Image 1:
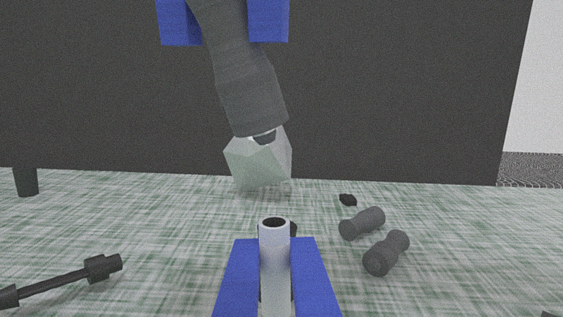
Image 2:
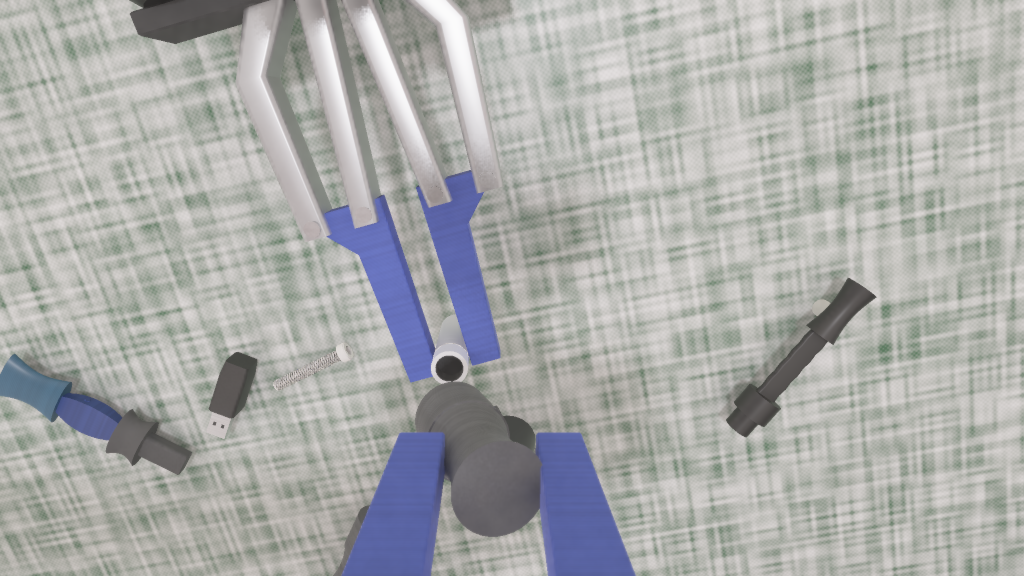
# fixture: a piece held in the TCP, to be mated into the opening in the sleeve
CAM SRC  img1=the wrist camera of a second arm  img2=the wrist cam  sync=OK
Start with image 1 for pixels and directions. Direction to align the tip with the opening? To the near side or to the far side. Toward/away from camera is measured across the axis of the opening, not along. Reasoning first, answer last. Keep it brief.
Image 1: tip at x=267, y=141, opening at x=274, y=222
Image 2: tip at x=448, y=411, opening at x=449, y=368
Let g be the gap along the axis, d the offset away from image 1's camera, and s the offset to the right in image 1
s ≈ -1.5 mm
In image 1 it looks 25.3 mm out along the axis: 0.9 g + 0.43 d = 25.3
In image 2 it looks 10.4 mm out along the axis: 0.38 g + 0.83 d + 0.42 s = 10.4
Solving: g = 27.9 mm, d = 0.5 mm
Final answer: near side
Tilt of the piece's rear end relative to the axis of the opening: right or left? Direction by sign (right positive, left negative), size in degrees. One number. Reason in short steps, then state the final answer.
Tip at x=267, y=141
30 mm back along its center line: x=234, y=47
If it were straight, that would be at x=264, y=42
The difference has a component of 29.7 px left
At about 3.41 px/mm, that's 29.7 / 3.41 = 8.7 mm
Its rear end leans asin(8.7 / 30) = 17° that way, so its tip points right
Final answer: -17
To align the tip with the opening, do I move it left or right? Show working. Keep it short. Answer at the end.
Tip at x=267, y=141, opening at x=274, y=222
Gap along the axis ≈ 27.7 mm
Pushed straight in, it lands at x=269, y=221
Its miss has a component of 4.6 px left
Scale that way ≈ 2.94 px/mm
Offset = 4.6 / 2.94 = 1.6 mm
Final answer: right
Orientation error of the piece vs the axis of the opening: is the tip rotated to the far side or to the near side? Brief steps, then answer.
If it were straight, the piece would be seen about 78° from end-on
It's seen about 74° from end-on
Its rear end leans 78 - 74 = 4° to the near side, so its tip points to the far side
Final answer: far side
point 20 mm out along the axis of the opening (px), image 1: x=272, y=165
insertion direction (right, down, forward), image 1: [0.02, 0.96, 0.26]
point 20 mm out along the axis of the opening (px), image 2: x=444, y=397
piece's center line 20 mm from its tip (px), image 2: x=466, y=438
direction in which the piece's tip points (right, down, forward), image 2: [-0.29, -0.10, 0.95]
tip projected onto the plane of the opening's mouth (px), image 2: x=455, y=369
